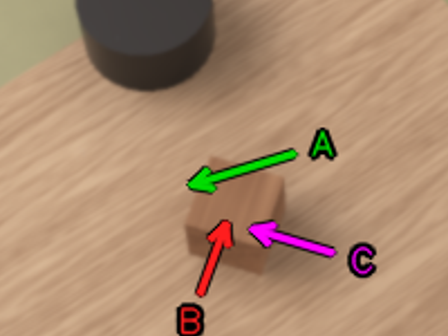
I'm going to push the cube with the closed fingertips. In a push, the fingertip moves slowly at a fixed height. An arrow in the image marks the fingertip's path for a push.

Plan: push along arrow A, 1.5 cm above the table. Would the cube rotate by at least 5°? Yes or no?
Yes
